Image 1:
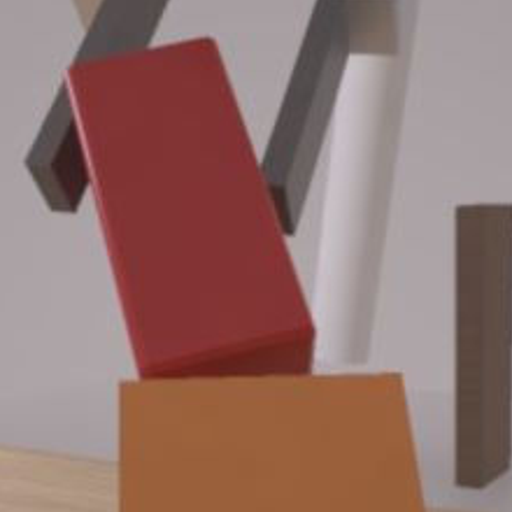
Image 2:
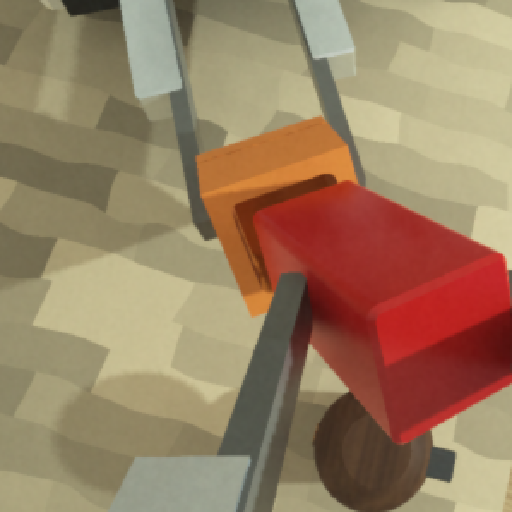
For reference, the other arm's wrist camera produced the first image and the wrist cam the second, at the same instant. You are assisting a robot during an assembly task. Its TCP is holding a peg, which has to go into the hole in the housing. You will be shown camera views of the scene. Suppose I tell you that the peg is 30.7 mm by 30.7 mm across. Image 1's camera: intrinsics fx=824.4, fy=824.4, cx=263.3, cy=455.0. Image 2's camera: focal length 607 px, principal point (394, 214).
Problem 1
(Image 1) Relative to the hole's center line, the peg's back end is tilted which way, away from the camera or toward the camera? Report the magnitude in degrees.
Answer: Toward, 5°

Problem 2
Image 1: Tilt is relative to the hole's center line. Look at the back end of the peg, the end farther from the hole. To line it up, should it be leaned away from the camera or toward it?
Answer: Away

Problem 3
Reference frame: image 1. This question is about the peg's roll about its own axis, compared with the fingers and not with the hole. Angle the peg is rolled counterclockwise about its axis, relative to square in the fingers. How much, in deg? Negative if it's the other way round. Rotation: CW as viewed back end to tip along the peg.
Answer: 10

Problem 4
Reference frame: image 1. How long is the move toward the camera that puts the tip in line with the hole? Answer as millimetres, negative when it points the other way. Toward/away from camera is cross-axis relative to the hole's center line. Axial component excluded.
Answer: -0.6

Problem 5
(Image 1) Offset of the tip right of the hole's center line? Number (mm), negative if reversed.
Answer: -3.3

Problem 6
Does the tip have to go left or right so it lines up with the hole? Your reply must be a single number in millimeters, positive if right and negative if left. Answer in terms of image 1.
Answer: 3.3

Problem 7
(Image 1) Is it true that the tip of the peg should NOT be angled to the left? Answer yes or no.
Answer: no

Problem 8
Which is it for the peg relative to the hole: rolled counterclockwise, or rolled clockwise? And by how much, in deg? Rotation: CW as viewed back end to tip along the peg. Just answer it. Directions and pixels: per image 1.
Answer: Clockwise, 5°
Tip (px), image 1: (233, 392)
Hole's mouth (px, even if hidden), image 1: (255, 442)
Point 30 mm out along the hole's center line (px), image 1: (244, 303)
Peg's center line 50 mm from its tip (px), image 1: (170, 178)
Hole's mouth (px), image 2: (298, 234)
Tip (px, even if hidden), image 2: (315, 243)
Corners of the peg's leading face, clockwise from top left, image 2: (255, 214), (349, 182), (368, 269), (280, 305)
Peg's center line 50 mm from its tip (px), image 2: (402, 311)
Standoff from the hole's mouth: 9.9 mm
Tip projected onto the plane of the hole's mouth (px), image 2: (308, 229)
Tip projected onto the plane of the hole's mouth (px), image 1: (236, 441)

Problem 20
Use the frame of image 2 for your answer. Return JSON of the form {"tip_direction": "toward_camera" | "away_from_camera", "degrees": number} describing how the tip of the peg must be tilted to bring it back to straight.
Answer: {"tip_direction": "toward_camera", "degrees": 3}

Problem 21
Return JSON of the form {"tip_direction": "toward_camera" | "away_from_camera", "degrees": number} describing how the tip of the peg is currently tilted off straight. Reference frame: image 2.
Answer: {"tip_direction": "away_from_camera", "degrees": 3}
